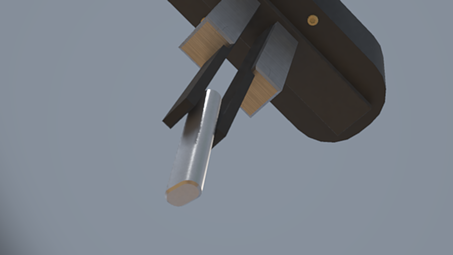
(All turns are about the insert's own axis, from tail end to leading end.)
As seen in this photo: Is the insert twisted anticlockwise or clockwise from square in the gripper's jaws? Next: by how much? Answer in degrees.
Clockwise, 10.1°

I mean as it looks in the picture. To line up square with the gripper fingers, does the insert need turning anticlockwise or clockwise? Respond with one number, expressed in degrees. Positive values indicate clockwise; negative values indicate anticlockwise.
-10.1

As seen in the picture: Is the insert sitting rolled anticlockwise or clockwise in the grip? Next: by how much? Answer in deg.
Clockwise, 10.1°

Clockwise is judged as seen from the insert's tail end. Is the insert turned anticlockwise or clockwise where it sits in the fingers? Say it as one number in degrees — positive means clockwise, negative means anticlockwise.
-10.1
